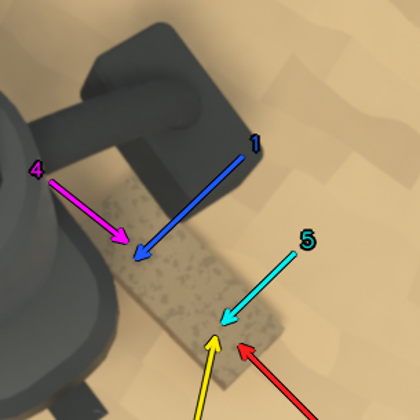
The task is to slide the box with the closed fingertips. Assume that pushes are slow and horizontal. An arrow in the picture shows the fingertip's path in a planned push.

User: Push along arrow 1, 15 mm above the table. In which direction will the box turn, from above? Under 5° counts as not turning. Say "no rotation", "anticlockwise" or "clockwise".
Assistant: anticlockwise
